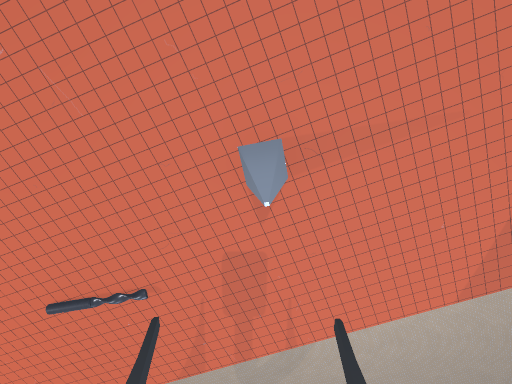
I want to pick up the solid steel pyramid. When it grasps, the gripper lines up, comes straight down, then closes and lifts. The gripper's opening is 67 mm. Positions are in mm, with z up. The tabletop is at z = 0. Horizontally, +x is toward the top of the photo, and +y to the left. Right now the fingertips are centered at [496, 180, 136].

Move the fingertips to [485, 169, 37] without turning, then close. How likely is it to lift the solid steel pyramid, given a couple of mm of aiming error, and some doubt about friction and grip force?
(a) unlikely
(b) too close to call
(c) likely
a

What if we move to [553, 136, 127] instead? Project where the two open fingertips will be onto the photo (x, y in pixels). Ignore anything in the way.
[279, 174] and [479, 178]

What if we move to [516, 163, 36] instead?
[220, 163] and [333, 165]

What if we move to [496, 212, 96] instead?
[110, 255] and [251, 257]

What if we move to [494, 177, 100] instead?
[183, 263] and [326, 265]

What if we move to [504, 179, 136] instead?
[159, 305] and [339, 306]

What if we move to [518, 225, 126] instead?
[36, 258] and [216, 260]
